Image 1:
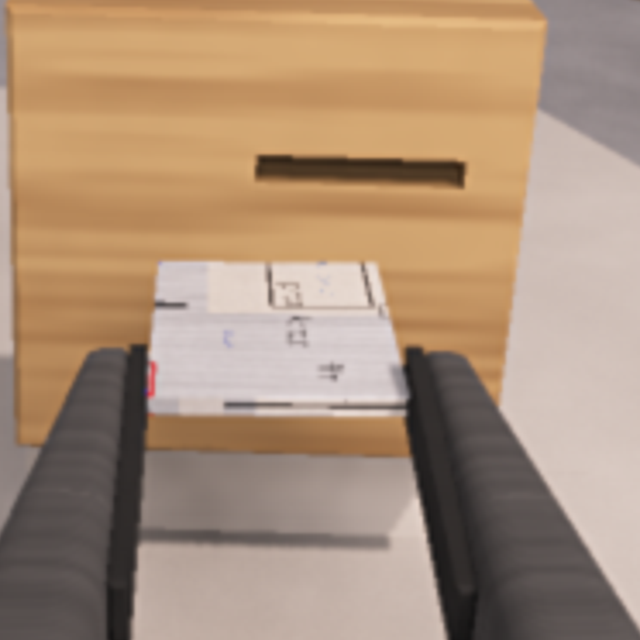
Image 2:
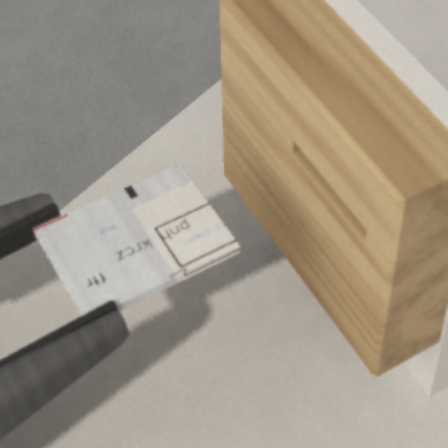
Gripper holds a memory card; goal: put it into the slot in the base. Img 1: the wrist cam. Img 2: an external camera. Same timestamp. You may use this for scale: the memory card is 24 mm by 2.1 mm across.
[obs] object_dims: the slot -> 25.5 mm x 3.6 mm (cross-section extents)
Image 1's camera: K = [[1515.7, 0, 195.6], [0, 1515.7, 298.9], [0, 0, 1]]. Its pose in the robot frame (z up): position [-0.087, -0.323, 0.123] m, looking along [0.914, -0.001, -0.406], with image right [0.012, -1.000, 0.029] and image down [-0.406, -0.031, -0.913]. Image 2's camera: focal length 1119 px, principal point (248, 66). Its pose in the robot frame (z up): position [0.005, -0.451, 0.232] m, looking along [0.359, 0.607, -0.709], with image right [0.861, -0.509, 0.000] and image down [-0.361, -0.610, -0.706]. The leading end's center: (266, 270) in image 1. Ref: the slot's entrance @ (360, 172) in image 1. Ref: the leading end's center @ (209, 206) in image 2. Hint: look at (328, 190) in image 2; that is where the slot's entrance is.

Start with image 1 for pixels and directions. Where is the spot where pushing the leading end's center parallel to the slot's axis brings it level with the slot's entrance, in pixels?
(262, 208)
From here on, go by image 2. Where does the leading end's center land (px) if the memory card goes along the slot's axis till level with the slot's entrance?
(295, 166)
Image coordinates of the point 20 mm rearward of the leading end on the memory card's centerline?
(117, 249)
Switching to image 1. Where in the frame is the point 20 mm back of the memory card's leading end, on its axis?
(273, 349)
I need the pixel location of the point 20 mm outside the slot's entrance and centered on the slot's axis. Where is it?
(376, 232)
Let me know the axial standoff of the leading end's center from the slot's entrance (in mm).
19.8 mm
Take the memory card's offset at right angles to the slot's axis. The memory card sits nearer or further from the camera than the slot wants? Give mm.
Further, 2.5 mm.
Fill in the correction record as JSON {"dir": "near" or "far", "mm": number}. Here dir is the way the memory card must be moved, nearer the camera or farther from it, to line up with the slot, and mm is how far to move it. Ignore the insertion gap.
{"dir": "near", "mm": 2.5}
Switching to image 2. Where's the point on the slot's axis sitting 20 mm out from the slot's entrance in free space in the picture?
(238, 233)
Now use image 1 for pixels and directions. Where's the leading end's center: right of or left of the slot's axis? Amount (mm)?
Left, 12.5 mm
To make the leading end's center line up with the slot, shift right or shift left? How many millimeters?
Right, 12.5 mm
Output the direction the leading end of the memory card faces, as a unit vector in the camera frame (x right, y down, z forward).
[0.01, -0.41, 0.91]
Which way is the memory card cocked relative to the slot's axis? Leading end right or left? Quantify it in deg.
0.0 degrees
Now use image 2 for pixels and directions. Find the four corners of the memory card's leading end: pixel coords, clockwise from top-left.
(180, 163), (240, 245), (240, 252), (181, 169)
